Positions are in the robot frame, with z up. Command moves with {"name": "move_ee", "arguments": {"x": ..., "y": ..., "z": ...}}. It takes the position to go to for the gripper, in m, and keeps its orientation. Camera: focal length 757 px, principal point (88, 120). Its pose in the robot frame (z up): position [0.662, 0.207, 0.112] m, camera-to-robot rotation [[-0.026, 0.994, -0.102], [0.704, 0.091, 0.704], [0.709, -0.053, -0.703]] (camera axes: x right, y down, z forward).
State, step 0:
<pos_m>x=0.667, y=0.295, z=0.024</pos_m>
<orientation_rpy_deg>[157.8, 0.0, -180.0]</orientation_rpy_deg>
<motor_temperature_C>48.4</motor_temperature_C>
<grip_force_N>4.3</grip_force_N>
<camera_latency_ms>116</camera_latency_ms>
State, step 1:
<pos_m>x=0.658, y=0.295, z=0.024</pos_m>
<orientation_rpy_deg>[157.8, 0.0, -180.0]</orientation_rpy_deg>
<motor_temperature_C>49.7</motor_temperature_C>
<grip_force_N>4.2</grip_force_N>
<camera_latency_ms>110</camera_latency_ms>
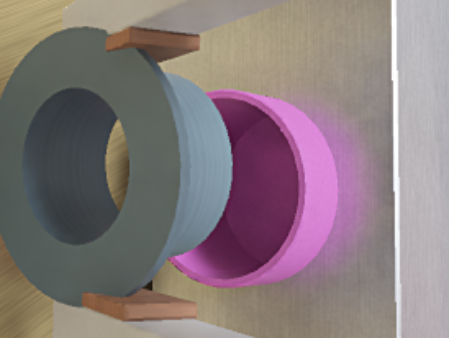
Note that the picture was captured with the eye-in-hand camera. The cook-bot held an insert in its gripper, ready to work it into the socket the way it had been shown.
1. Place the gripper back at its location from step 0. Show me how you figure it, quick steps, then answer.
Now at x=0.658, y=0.295, z=0.024
Move by x=0.009, y=0.000, z=0.000
x: 0.658 + 0.009 = 0.667
y: 0.295 + 0.000 = 0.295
z: 0.024 + 0.000 = 0.024
So: {"name": "move_ee", "arguments": {"x": 0.667, "y": 0.295, "z": 0.024}}
